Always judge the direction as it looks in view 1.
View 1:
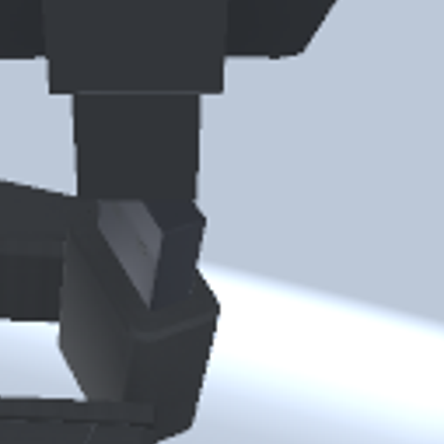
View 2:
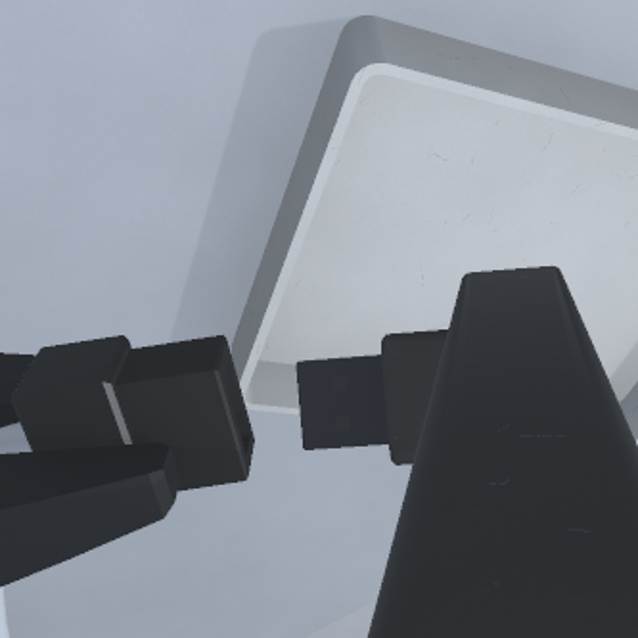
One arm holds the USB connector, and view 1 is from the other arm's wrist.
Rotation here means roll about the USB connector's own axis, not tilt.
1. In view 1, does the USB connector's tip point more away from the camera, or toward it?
Toward

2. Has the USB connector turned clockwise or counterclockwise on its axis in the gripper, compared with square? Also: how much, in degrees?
Counterclockwise, 27.2 degrees
